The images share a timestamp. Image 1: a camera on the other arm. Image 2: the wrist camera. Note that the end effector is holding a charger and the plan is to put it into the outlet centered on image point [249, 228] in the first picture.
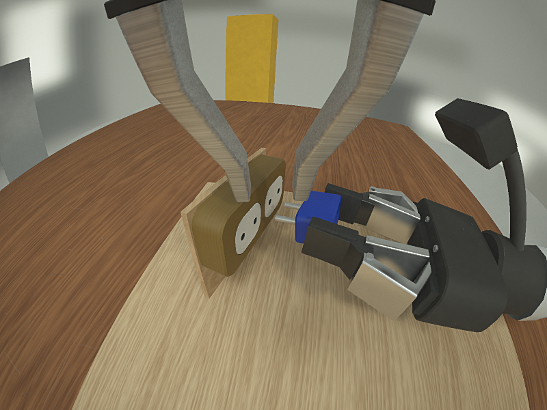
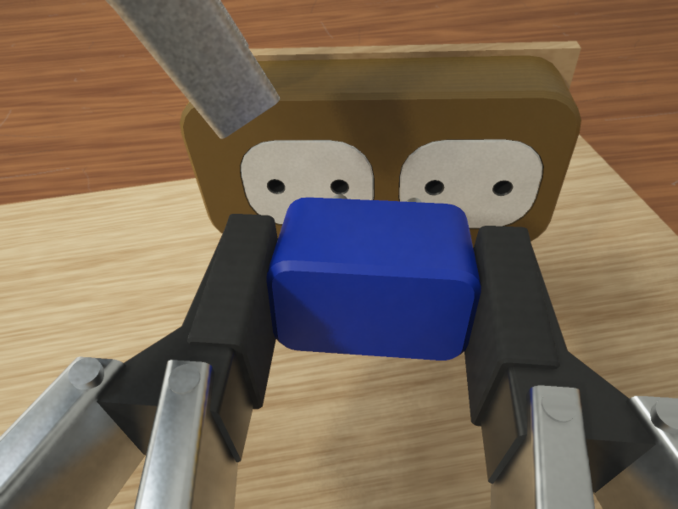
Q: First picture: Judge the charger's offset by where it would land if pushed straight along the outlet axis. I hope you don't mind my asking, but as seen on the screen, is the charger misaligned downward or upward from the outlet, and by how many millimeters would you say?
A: Upward, 19 mm

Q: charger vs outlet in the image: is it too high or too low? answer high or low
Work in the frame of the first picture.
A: high

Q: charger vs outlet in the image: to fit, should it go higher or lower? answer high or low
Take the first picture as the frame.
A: low

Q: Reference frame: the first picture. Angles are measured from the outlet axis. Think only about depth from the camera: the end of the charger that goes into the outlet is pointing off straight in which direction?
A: Away from the camera

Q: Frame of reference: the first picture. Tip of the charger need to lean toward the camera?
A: Yes

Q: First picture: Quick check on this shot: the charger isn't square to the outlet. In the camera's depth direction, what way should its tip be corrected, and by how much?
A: Toward the camera, 4.3°

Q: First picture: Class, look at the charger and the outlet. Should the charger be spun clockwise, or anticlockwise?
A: anticlockwise

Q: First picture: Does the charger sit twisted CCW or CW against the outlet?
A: It sits twisted 2.7° CW.

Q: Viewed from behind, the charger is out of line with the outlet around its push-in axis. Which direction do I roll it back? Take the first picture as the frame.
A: Counterclockwise

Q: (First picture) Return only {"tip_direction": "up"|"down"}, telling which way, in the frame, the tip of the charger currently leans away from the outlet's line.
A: {"tip_direction": "down"}

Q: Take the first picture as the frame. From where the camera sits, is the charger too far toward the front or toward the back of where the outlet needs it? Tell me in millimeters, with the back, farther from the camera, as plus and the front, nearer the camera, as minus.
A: +11 mm
